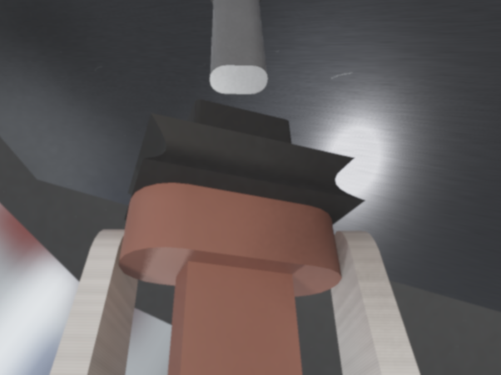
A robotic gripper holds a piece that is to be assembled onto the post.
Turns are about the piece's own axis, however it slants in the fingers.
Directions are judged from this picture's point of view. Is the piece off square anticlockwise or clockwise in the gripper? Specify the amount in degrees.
19.8 degrees clockwise
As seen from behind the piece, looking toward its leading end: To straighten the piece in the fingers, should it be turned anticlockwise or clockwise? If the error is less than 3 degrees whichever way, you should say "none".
anticlockwise
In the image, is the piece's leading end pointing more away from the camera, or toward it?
away
